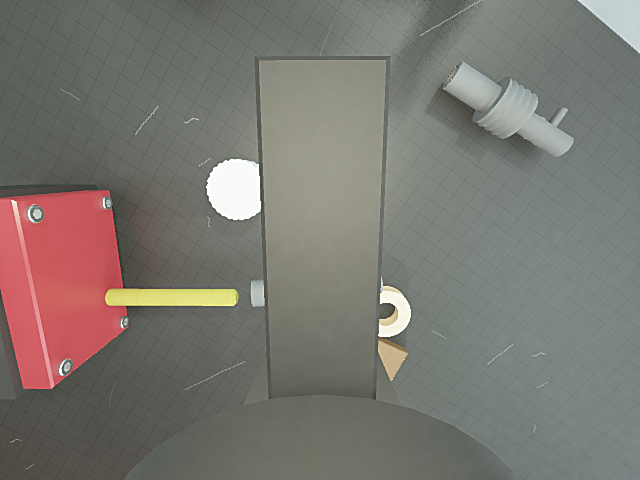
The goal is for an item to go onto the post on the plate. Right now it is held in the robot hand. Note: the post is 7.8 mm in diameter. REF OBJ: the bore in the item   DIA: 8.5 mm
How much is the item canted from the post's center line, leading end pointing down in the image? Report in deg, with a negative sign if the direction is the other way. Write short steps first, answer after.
Leading end at (252, 293)
10 mm back along its center line: (274, 291)
If it were straight, that would be at (273, 293)
The difference has a component of 1.8 px up in the image
At about 2.19 px/mm, that's 1.8 / 2.19 = 0.8 mm
Its rear end leans asin(0.8 / 10) = 5° that way, so its leading end points down in the image
Final answer: +5
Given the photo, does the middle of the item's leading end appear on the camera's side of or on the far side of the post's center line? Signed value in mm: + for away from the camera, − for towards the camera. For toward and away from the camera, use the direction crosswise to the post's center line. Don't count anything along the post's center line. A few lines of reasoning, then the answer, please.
Leading end at (252, 293), post at (236, 297)
Gap along the axis ≈ 8.0 mm
Pushed straight on, it lands at (235, 293)
Its miss has a component of 2.1 px towards the camera
Scale that way ≈ 0.58 px/mm
Offset = 2.1 / 0.58 = 3.6 mm
Final answer: -3.6
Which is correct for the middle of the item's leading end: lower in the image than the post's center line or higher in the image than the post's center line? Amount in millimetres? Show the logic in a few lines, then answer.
Leading end at (252, 293), post at (236, 297)
Gap along the axis ≈ 8.0 mm
Pushed straight on, it lands at (235, 293)
Its miss has a component of 3.9 px up in the image
Scale that way ≈ 2.17 px/mm
Offset = 3.9 / 2.17 = 1.8 mm
Final answer: 1.8 mm higher
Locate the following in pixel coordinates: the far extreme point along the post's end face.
(238, 297)
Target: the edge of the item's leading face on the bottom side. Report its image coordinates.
(252, 307)
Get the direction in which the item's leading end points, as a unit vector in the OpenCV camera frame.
[-0.99, 0.07, -0.09]
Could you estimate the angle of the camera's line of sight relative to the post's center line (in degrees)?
75
